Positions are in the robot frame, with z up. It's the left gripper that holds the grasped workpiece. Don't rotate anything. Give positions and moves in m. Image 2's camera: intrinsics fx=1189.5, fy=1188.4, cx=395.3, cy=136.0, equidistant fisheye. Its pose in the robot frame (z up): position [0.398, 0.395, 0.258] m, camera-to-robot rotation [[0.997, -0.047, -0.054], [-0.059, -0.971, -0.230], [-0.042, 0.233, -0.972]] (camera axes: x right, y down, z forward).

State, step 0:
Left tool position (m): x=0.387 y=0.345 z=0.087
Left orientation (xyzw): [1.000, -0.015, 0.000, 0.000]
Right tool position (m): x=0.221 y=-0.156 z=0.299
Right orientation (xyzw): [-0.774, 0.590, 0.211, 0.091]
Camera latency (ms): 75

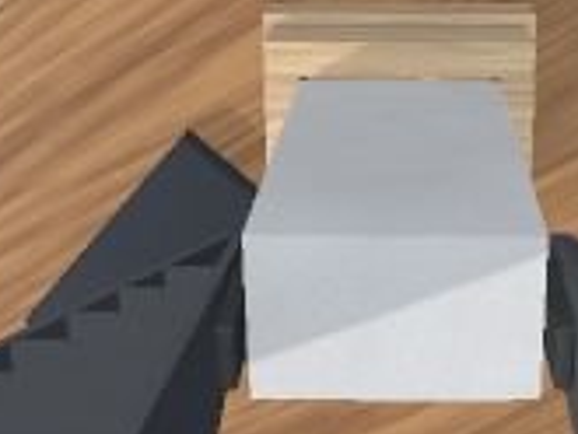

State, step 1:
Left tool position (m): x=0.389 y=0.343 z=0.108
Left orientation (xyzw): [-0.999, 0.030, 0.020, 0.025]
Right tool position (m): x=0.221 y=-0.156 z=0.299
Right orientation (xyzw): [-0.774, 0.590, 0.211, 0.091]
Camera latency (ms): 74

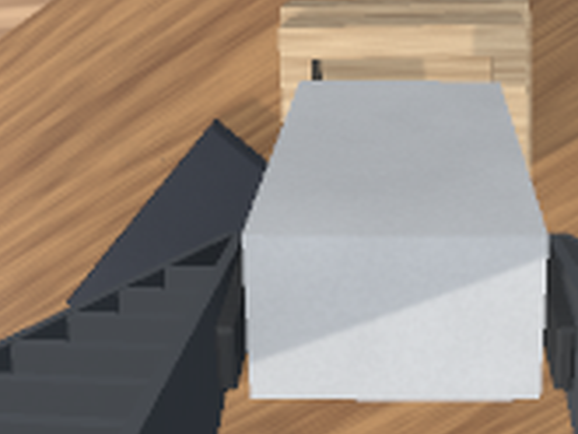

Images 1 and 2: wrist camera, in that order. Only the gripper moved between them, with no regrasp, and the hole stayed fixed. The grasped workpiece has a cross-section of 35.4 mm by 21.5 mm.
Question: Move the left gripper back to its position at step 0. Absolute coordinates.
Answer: x=0.387 y=0.345 z=0.087

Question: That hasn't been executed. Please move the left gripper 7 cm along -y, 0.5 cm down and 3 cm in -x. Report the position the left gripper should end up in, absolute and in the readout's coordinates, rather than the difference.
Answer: x=0.359 y=0.273 z=0.103
